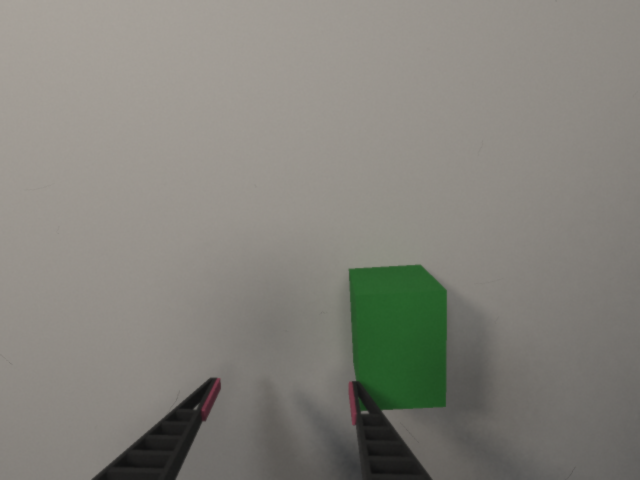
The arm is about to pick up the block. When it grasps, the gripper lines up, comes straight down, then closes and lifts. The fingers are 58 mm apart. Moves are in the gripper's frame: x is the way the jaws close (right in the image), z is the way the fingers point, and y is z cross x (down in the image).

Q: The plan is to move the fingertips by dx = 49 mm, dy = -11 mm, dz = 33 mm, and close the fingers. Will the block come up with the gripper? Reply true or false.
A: true

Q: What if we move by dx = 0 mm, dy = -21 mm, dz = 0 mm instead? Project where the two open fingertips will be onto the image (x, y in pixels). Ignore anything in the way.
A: [219, 339] and [350, 342]

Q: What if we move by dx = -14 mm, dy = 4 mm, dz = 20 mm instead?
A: [206, 364] and [318, 367]

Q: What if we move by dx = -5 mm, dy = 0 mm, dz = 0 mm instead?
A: [209, 382] and [336, 386]
